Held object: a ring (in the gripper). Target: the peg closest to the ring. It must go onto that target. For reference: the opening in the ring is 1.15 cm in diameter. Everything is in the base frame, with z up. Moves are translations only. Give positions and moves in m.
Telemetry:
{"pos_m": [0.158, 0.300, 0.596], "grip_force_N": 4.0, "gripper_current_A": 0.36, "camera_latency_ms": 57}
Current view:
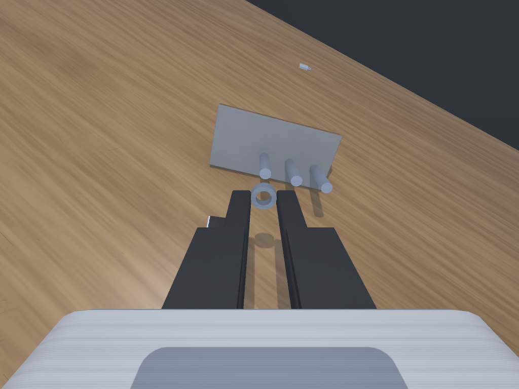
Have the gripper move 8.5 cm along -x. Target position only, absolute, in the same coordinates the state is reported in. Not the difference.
[0.073, 0.300, 0.596]
